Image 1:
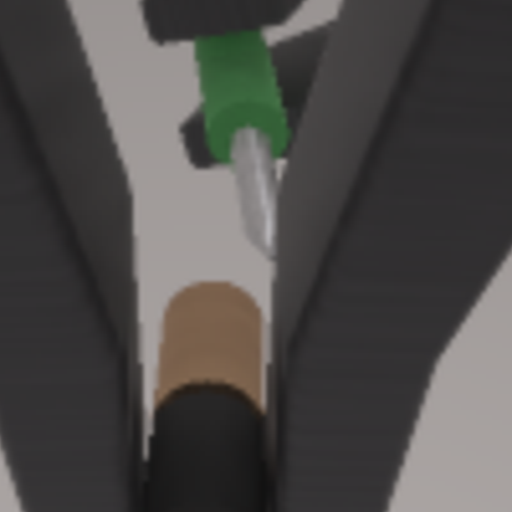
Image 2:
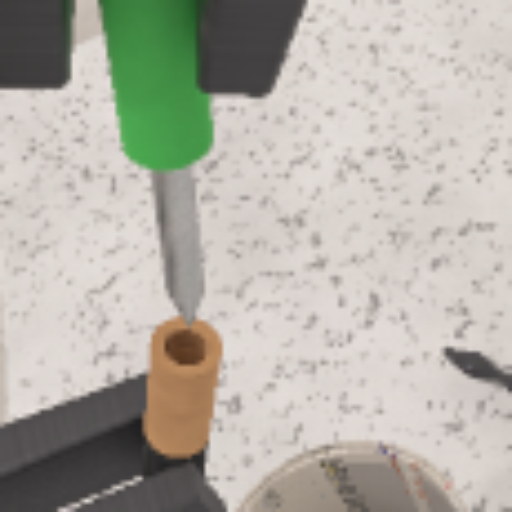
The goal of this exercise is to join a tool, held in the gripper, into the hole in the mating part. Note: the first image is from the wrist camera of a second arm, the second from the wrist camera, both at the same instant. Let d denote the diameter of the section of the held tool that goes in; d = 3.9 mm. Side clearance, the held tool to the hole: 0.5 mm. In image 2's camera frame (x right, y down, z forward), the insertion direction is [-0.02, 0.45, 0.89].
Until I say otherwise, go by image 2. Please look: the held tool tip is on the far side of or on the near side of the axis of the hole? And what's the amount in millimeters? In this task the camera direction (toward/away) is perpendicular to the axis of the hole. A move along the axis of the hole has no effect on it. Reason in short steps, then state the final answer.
Image 2: tip at (189, 324), hole at (186, 345)
Image 1: tip at (271, 257), hole at (213, 324)
Let g be the gap along the axis, d the offset away from image 2's camera, and s the offset to the right in image 2
s ≈ 0.1 mm
In image 2 it looks 2.2 mm out along the axis: 0.57 g + 0.82 d = 2.2
In image 1 it looks 6.3 mm out along the axis: 0.43 g - 0.34 d - 0.84 s = 6.3
Solving: g = 10.9 mm, d = -4.9 mm
Final answer: 4.9 mm to the near side

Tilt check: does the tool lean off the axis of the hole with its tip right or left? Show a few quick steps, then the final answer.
Tip at (189, 324)
30 mm back along its center line: (163, 106)
If it were straight, that would be at (211, 117)
The difference has a component of 49.2 px left
At about 11.94 px/mm, that's 49.2 / 11.94 = 4.1 mm
Its rear end leans asin(4.1 / 30) = 8° that way, so its tip points right
Final answer: Right

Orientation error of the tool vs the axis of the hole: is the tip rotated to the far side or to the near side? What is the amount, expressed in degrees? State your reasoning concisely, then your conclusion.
If it were straight, the tool would be seen about 36° from end-on
It's seen about 39° from end-on
Its rear end leans 39 - 36 = 3° to the far side, so its tip points to the near side
Final answer: 3 degrees to the near side
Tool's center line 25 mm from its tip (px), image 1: (248, 140)
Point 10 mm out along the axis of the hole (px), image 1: (215, 276)
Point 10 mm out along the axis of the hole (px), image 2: (192, 291)
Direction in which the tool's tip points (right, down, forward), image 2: [0.12, 0.49, 0.86]
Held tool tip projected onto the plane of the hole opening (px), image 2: (183, 383)
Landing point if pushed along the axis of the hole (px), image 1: (273, 308)
